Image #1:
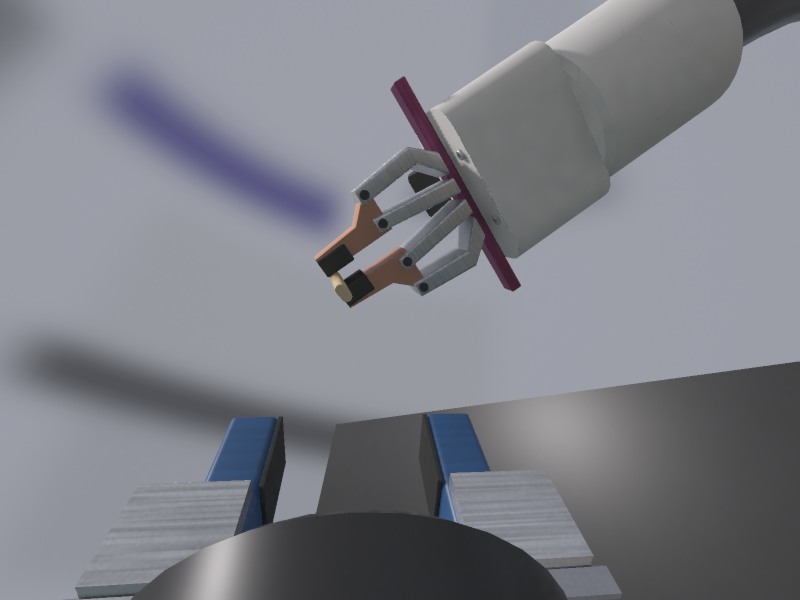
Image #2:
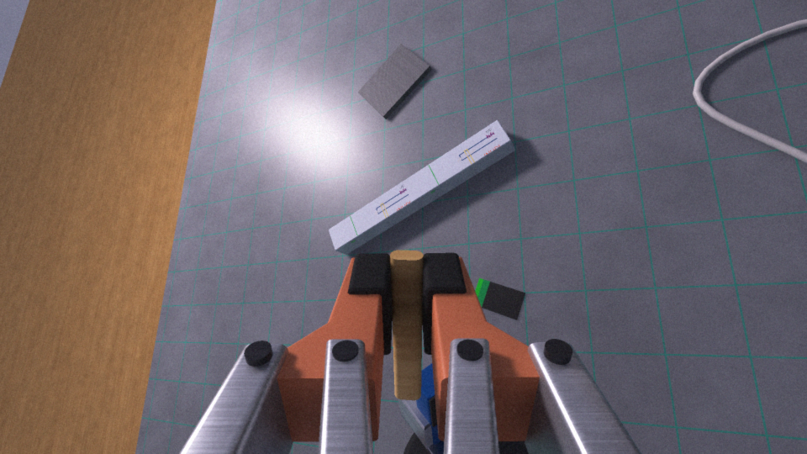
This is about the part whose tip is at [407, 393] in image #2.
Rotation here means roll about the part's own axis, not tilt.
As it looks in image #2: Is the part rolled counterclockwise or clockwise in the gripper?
clockwise
